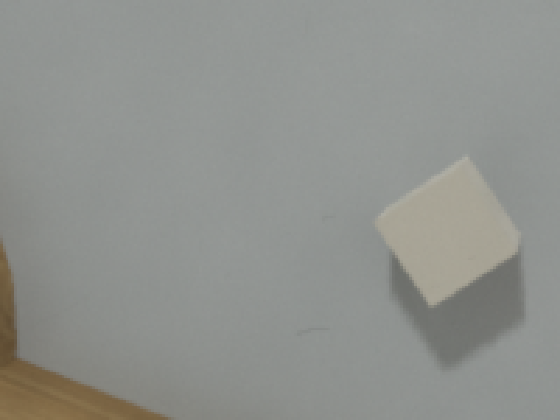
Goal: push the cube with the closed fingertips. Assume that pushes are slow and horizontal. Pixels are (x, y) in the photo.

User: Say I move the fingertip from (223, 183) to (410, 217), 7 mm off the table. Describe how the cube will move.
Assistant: It slides along with almost no turn.
